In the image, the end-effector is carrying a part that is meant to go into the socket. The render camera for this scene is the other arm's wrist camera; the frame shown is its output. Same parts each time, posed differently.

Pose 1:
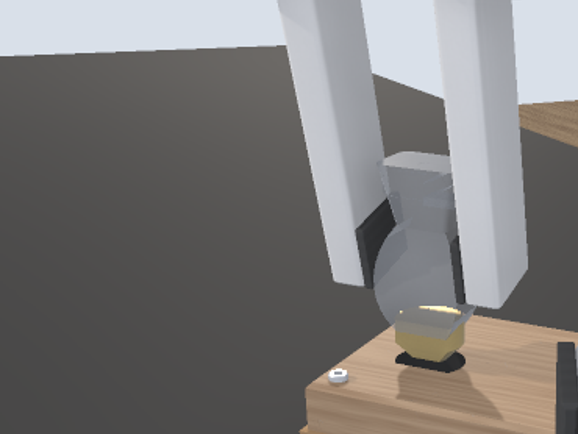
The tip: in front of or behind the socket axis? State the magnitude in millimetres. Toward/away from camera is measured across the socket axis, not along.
0.0 mm
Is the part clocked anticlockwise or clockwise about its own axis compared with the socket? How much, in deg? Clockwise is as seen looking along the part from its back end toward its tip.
0 deg
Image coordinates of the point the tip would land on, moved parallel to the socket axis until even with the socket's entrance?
(430, 360)

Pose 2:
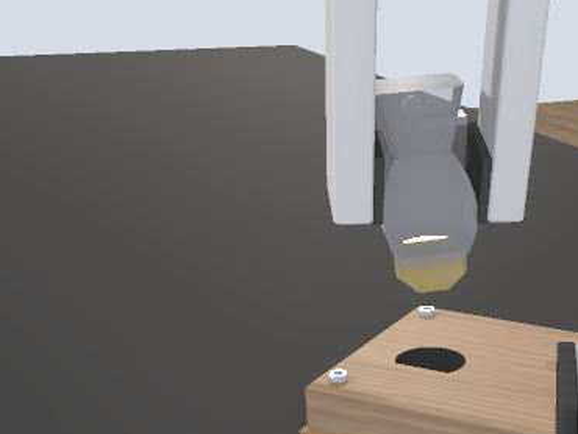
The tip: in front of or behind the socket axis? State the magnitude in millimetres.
1.6 mm behind
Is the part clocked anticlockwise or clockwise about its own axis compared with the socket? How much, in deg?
35 deg anticlockwise
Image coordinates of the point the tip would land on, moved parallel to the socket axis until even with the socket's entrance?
(433, 357)

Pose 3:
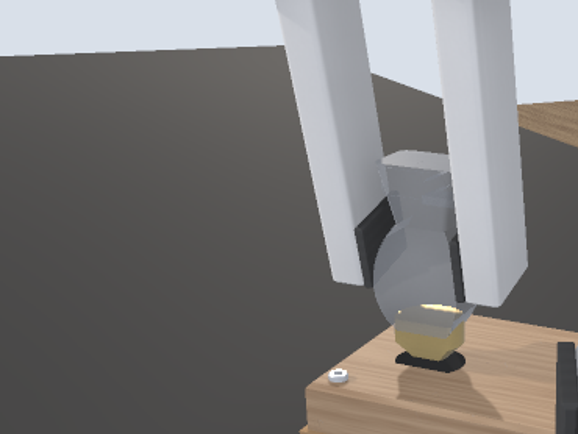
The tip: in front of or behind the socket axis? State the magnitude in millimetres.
0.1 mm in front
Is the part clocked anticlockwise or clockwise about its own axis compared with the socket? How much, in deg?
0 deg
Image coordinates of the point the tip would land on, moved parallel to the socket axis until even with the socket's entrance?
(430, 360)

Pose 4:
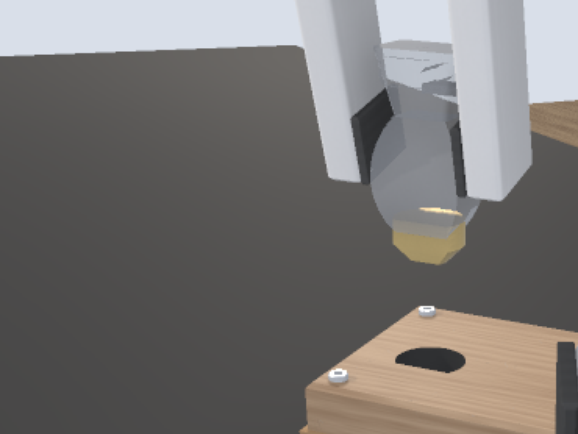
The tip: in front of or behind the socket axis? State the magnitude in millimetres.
0.0 mm
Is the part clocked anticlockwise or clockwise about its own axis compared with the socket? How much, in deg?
0 deg
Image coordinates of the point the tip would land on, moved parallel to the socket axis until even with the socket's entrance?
(430, 360)

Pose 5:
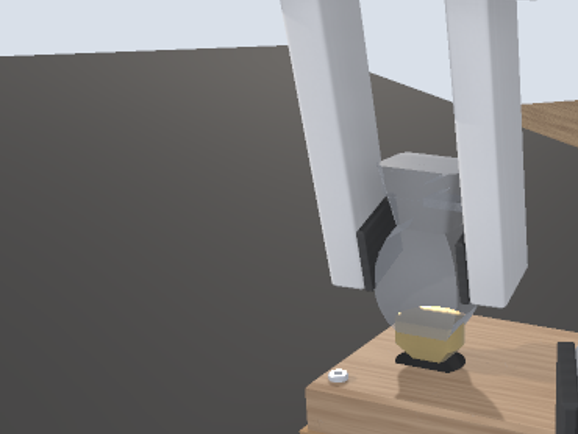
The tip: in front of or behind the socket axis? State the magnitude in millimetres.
0.2 mm behind
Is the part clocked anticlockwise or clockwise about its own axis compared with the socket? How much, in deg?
0 deg
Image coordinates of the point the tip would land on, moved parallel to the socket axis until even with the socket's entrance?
(430, 360)
